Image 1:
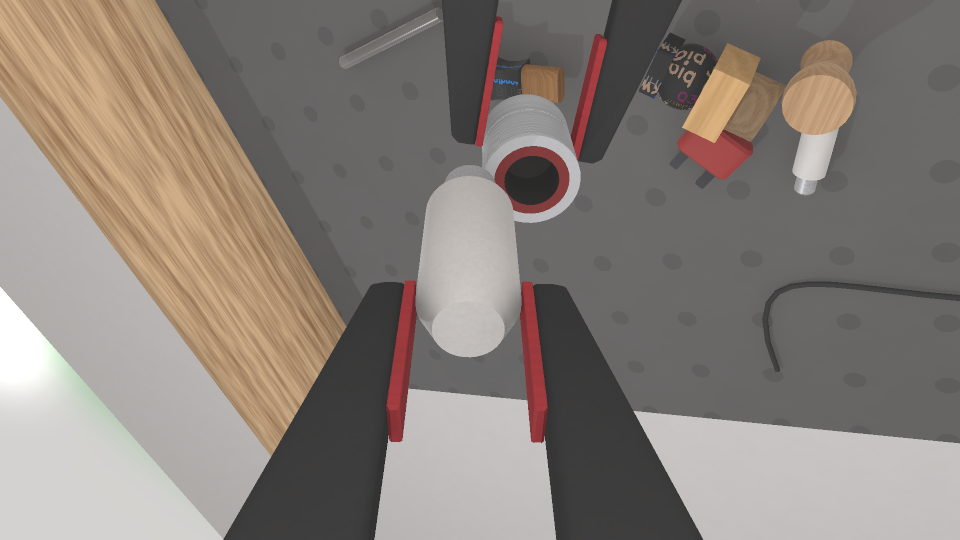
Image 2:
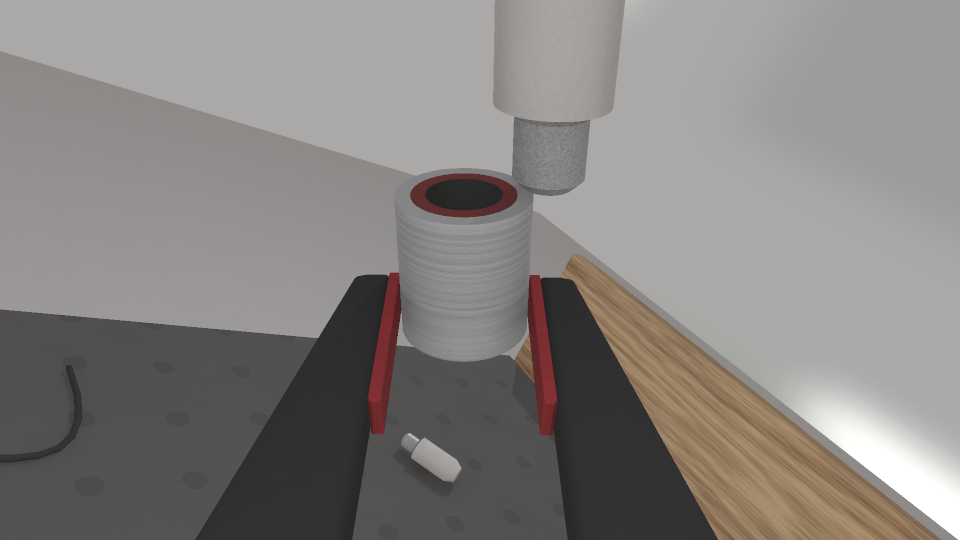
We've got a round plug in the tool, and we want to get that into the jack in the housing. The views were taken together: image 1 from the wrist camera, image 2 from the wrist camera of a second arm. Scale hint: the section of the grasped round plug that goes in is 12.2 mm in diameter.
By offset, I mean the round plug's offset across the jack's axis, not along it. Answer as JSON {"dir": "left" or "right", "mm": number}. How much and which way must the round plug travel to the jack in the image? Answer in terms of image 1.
{"dir": "right", "mm": 14.5}

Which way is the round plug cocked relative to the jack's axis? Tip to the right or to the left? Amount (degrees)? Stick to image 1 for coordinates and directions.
0.0°
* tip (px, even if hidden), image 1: (470, 184)
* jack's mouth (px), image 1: (531, 180)
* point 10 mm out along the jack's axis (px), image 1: (534, 201)
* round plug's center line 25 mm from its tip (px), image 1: (469, 242)
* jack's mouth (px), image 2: (464, 193)
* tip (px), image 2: (547, 185)
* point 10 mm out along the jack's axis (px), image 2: (463, 135)
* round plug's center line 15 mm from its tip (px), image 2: (553, 97)
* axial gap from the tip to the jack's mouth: 0.2 mm
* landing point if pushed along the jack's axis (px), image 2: (547, 186)
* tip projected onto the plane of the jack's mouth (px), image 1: (470, 184)
